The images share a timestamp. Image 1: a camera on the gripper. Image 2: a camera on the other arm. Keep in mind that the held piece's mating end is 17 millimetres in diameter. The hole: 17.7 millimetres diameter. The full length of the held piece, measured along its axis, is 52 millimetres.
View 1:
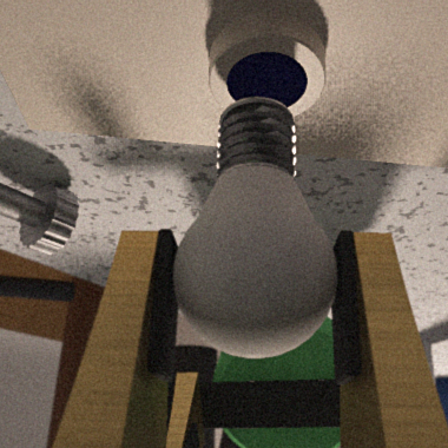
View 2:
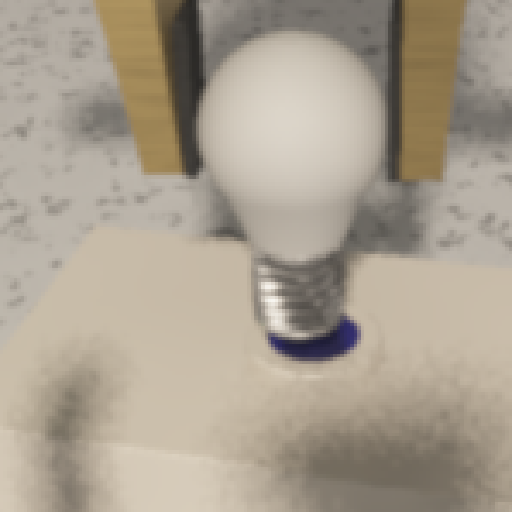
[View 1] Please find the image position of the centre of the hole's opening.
[266, 84]
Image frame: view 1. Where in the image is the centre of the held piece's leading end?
[256, 121]
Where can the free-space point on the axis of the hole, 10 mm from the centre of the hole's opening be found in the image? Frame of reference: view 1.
[266, 122]
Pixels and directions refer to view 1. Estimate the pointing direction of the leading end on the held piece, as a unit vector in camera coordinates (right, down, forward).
[0.02, -0.94, 0.33]
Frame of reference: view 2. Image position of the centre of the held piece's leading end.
[299, 313]
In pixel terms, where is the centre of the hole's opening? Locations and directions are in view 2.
[313, 334]
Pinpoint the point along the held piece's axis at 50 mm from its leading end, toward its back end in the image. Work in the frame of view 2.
[290, 50]
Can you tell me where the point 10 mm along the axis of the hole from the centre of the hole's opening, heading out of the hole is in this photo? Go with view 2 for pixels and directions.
[312, 289]
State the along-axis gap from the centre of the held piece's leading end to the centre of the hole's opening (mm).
7.1 mm
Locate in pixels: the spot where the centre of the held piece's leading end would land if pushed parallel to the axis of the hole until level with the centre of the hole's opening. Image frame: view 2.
[300, 345]
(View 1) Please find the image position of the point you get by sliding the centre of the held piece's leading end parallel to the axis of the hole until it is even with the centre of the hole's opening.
[257, 96]
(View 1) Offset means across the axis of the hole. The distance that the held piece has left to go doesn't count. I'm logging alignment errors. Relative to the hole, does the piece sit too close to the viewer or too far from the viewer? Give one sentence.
It sits too far from the viewer.
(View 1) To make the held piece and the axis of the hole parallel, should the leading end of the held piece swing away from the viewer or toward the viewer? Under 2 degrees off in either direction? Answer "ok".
ok
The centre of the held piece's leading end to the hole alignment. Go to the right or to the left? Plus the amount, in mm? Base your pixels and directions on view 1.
Right, 2.2 mm
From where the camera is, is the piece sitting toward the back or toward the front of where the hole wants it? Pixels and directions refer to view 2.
front
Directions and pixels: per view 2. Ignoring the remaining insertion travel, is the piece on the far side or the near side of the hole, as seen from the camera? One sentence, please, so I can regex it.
It is on the near side.
